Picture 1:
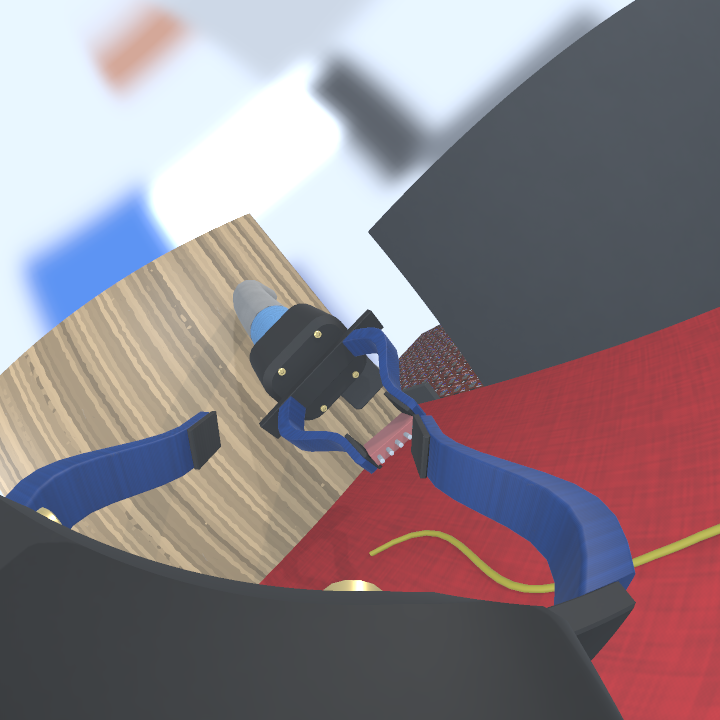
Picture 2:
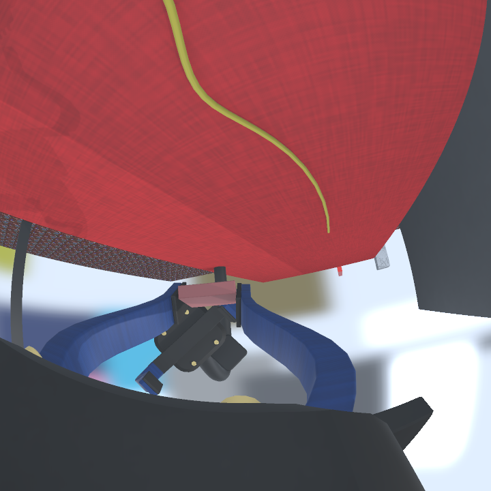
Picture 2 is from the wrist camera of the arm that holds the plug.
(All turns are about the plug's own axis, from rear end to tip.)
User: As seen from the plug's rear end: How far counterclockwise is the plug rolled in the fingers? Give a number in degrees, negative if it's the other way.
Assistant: 7
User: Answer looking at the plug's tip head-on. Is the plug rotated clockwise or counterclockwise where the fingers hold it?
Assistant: clockwise
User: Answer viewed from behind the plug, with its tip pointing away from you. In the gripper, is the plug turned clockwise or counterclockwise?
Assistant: counterclockwise
